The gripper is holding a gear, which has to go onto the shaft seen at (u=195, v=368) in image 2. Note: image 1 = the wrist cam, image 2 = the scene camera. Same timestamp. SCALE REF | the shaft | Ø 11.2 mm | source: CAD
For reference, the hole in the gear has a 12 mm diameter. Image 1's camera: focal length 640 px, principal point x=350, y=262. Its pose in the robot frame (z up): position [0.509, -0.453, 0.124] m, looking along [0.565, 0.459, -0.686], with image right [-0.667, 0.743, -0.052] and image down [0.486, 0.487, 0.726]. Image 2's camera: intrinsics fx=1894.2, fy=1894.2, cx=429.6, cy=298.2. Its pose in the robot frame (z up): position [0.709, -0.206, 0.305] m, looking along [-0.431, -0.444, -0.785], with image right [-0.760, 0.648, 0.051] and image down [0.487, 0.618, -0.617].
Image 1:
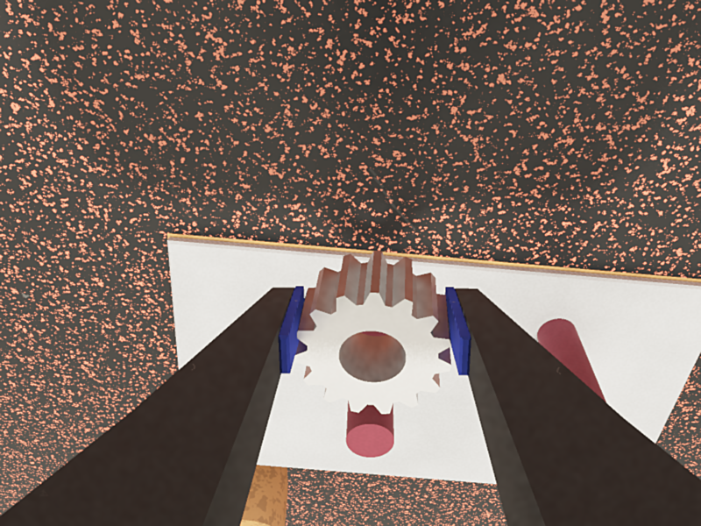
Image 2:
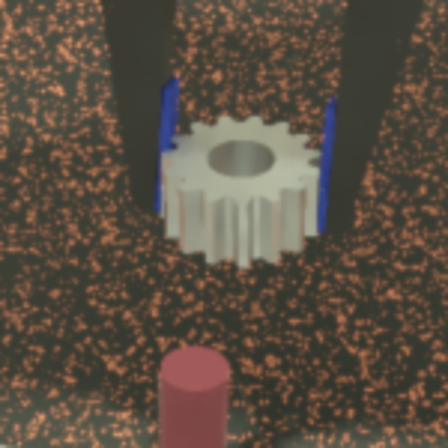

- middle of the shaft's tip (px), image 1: x=370, y=441
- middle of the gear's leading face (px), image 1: x=375, y=312
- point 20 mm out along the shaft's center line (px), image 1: x=369, y=517
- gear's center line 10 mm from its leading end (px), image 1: x=373, y=345
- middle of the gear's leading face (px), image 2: x=241, y=220
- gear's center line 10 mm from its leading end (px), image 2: x=241, y=173
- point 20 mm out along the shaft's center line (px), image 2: x=197, y=271
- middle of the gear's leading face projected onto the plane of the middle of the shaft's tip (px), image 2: x=241, y=230
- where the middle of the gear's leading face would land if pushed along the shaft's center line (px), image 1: x=375, y=304

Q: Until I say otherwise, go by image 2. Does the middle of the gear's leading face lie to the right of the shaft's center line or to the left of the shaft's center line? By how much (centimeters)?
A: 0.70 cm right

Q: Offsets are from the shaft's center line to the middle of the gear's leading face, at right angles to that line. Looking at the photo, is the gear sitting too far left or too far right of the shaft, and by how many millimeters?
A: Too far right, 7.0 mm

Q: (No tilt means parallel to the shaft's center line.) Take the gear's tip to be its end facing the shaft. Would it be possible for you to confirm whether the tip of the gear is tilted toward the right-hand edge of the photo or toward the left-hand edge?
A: It is tilted toward the right-hand edge.

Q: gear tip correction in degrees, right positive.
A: -2

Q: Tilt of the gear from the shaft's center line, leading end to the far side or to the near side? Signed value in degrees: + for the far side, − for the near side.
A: 0

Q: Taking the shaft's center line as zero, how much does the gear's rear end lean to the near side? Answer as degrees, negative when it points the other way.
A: 0

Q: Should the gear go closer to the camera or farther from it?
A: Closer

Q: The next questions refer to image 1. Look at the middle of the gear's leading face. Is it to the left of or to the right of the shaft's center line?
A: right
